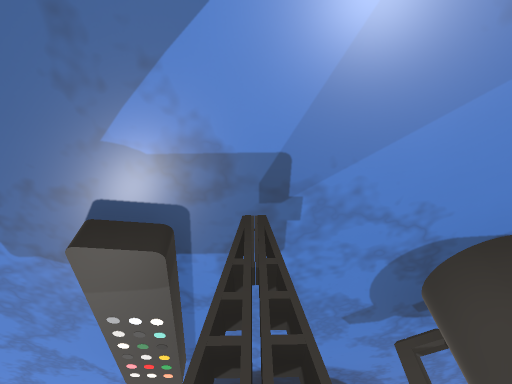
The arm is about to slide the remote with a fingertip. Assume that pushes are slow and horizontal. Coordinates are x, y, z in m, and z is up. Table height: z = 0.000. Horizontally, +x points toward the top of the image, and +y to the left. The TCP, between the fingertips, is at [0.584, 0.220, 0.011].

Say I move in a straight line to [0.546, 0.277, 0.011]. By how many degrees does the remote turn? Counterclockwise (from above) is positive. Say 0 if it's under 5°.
12

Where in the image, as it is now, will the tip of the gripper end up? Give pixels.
[143, 278]

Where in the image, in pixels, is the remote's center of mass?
[144, 323]

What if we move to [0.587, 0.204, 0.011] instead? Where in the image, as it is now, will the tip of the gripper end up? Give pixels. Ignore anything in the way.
[293, 218]
